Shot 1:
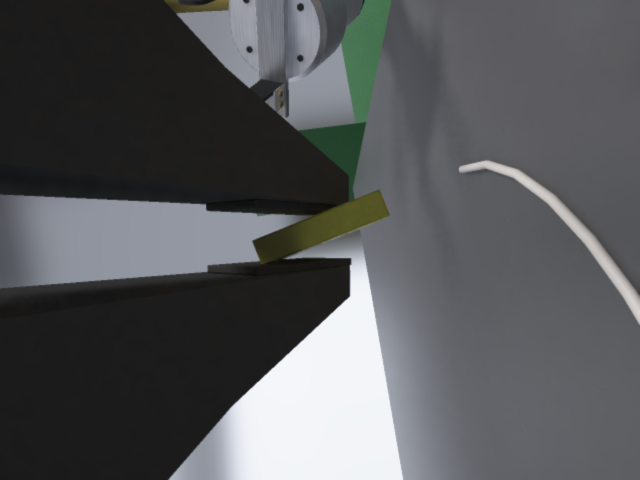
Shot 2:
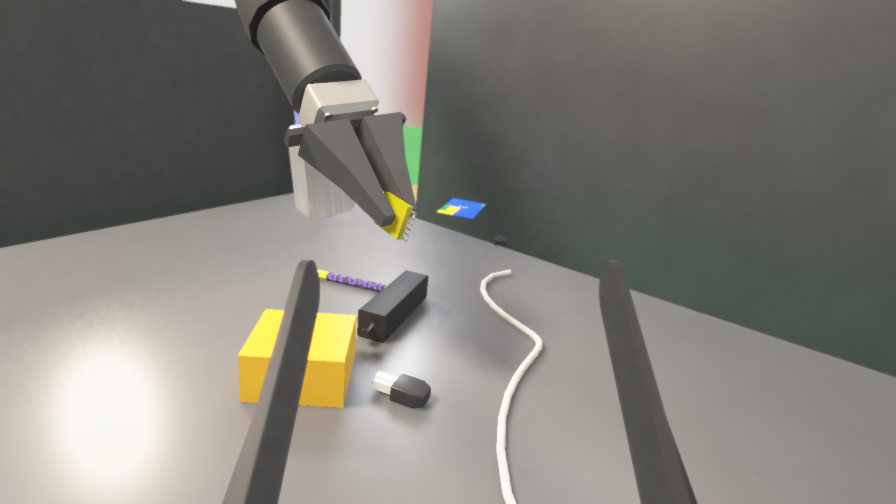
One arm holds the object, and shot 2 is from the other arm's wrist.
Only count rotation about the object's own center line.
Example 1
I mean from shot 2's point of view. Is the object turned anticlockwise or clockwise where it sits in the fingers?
clockwise

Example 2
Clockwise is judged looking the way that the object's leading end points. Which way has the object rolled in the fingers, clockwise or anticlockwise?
anticlockwise

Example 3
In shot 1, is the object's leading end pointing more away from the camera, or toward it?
away

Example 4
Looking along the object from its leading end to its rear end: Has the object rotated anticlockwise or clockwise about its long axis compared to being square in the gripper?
clockwise
